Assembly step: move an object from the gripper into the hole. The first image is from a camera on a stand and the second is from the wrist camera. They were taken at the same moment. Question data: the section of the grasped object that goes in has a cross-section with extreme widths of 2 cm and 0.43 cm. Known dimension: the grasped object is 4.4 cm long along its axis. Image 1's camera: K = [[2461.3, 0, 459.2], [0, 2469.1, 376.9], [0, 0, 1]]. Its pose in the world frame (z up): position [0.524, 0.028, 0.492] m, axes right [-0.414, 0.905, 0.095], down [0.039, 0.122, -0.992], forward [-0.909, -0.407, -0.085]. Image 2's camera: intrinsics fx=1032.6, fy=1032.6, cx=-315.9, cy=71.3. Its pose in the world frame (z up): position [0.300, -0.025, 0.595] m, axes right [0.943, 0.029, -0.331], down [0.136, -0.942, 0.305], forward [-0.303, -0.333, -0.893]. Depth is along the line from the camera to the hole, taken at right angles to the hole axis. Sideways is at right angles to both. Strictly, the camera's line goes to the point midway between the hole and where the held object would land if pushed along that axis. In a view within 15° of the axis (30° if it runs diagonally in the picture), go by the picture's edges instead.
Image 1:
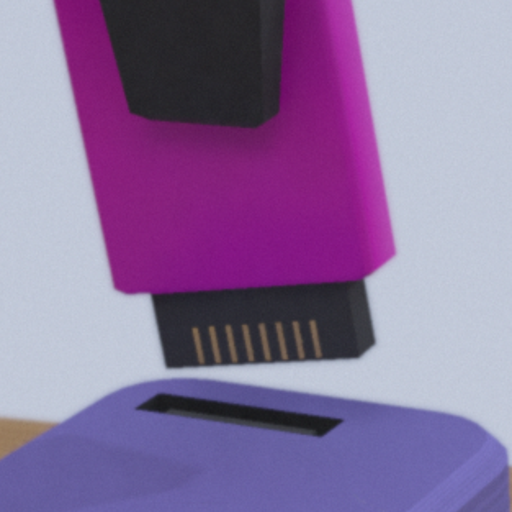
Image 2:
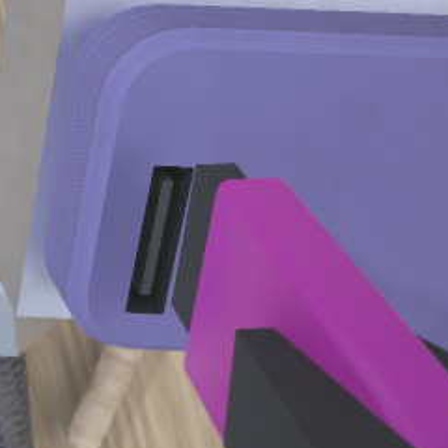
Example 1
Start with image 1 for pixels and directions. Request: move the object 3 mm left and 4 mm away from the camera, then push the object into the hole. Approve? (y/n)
No. Tilt the object's back end 7° right and 4° towards the camera, pivoting on its tip. Turn it 6° clockwise, as seen from its back end. Then make that move, and push it straight in.
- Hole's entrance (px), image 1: (238, 414)
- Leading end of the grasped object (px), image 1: (270, 358)
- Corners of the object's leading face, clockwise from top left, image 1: (165, 370), (184, 355), (377, 345), (360, 360)
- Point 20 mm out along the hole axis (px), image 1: (225, 212)
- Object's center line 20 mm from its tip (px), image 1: (229, 149)
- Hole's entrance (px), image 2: (158, 242)
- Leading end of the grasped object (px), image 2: (201, 234)
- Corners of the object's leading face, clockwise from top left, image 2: (195, 163), (234, 161), (206, 301), (170, 302)
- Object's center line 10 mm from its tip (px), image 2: (238, 290)
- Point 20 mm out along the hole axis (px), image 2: (232, 333)
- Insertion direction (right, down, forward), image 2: [0.04, -0.33, 0.94]
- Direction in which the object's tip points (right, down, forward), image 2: [0.04, -0.46, 0.89]
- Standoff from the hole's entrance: 7 mm
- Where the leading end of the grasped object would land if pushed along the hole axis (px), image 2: (177, 208)
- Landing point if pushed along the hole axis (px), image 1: (274, 425)
